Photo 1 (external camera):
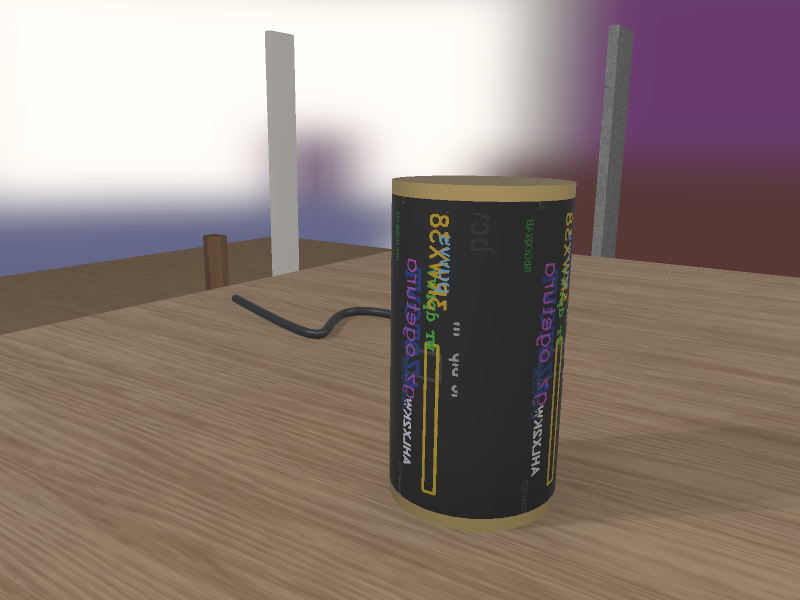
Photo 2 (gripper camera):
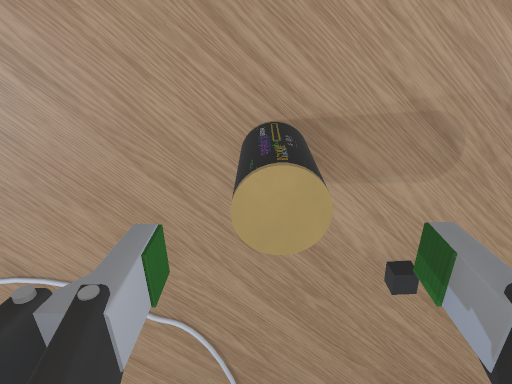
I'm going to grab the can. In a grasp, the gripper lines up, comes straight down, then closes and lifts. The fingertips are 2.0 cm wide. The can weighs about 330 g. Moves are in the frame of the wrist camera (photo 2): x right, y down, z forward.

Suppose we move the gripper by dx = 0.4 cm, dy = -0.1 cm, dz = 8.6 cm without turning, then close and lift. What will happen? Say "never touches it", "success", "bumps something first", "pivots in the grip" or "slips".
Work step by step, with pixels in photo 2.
Open fingertips: [212, 221] and [353, 220]
Their height above the table: 13.4 cm
Way in: clear.
Between the pads: nothing. They close 1.2 cm short of it.
Answer: never touches it

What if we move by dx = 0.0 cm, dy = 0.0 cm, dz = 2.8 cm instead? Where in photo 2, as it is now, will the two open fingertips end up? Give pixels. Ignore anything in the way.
[184, 237] and [384, 235]

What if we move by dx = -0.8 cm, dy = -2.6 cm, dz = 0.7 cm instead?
[150, 173] and [385, 170]
